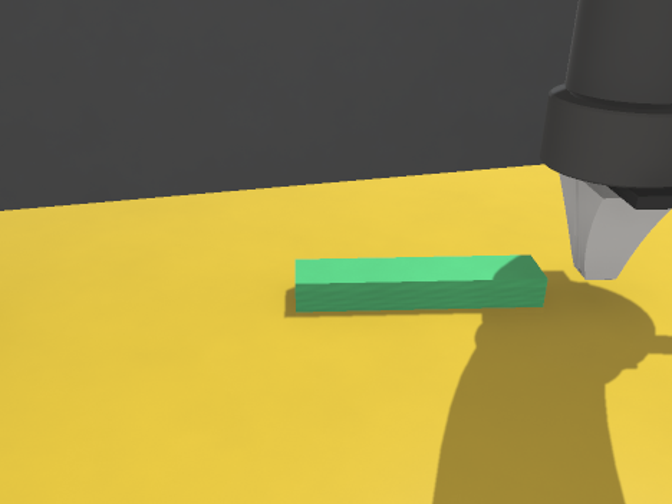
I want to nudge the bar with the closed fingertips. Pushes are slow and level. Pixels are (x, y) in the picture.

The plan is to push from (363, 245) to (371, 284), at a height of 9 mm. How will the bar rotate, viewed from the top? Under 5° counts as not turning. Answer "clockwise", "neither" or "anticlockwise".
anticlockwise
